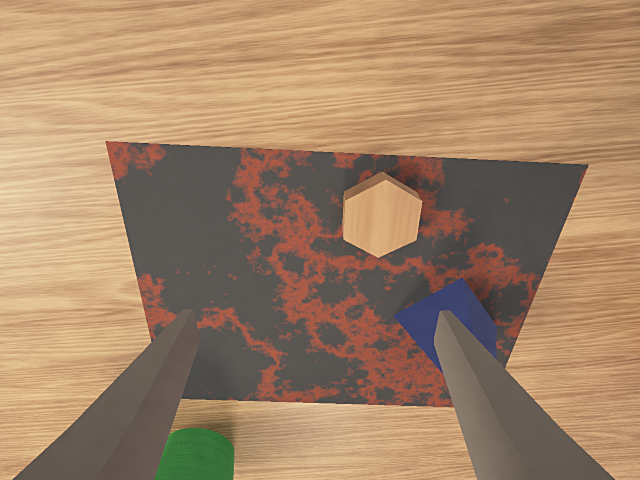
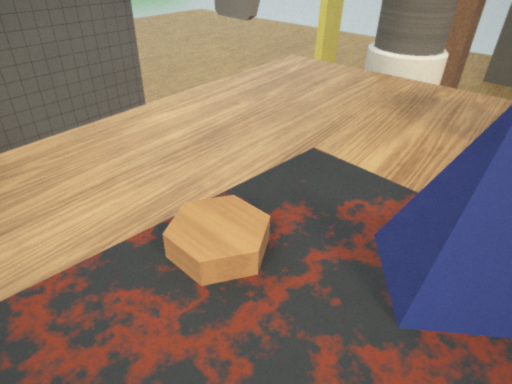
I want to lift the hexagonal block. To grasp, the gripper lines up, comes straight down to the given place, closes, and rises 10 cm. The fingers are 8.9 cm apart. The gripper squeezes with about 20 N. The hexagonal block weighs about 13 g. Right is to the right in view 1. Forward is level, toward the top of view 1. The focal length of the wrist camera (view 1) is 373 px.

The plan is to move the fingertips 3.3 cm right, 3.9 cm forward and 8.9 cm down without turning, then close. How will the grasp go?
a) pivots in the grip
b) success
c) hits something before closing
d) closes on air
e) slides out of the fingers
d
